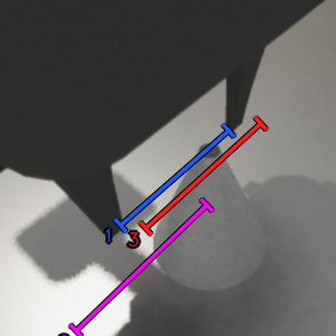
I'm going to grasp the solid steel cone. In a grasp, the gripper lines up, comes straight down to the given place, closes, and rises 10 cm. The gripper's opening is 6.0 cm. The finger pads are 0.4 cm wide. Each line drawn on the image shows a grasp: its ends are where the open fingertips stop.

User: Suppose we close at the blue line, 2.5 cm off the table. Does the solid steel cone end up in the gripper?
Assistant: No
